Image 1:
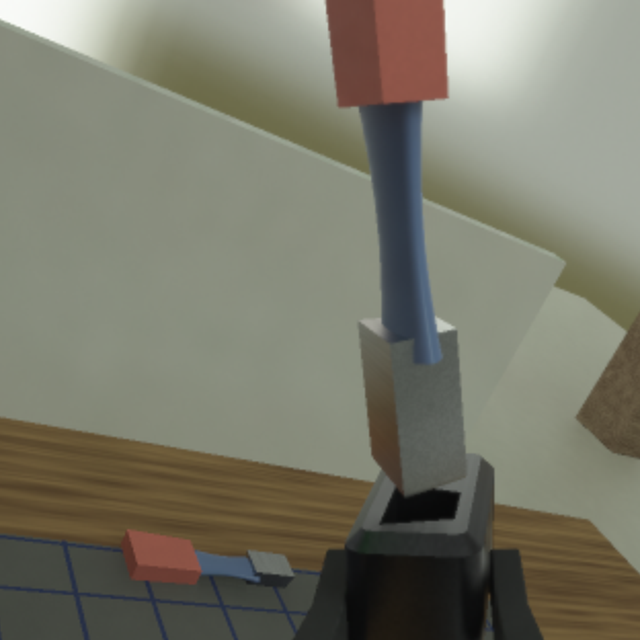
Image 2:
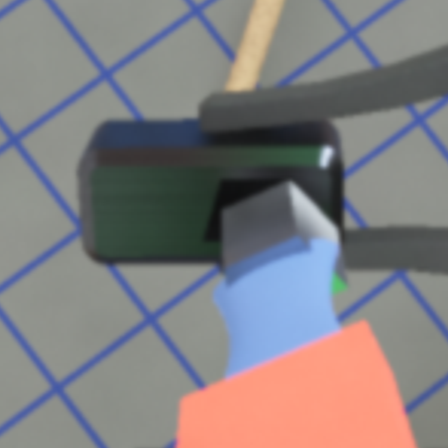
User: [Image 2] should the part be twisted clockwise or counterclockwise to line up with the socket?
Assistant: clockwise
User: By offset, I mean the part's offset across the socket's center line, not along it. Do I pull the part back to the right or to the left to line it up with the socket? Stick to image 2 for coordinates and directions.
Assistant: left
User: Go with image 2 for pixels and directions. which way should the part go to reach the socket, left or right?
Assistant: left
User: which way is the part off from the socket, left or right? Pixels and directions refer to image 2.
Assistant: right
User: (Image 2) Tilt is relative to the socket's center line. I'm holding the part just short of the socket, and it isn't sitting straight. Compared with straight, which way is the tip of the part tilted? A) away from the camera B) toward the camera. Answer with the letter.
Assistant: B
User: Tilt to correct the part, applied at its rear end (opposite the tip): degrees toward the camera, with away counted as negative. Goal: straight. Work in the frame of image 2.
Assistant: 4°
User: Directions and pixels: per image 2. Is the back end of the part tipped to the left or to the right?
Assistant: right
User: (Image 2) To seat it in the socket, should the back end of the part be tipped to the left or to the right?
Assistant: left
